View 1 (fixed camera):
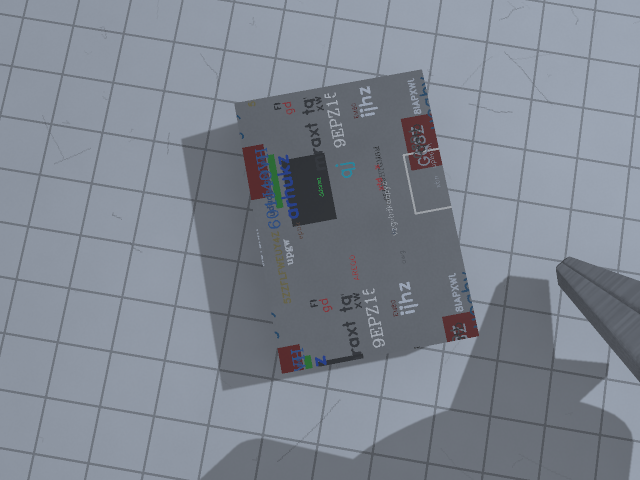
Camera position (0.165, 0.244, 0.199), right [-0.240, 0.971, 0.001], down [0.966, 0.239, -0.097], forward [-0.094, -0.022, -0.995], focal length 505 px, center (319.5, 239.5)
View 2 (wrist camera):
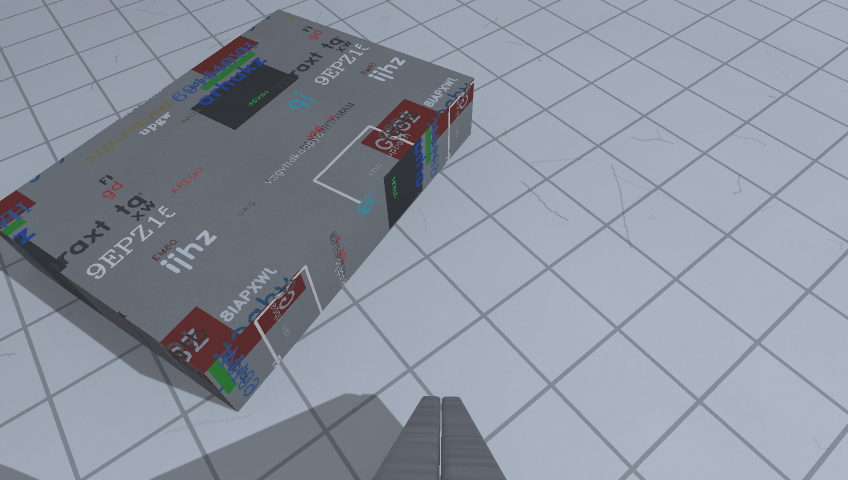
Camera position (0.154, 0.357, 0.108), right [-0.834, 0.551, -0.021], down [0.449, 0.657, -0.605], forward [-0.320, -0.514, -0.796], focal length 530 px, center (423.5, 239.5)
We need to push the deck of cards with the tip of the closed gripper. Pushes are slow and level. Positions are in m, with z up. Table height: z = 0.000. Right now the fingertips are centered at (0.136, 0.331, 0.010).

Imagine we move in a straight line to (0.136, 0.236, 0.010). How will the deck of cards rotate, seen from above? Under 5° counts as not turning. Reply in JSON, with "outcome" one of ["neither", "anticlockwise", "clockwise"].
{"outcome": "neither"}

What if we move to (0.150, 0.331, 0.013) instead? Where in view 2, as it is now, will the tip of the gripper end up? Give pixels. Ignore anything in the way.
(371, 466)

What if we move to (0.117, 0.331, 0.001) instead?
(514, 388)
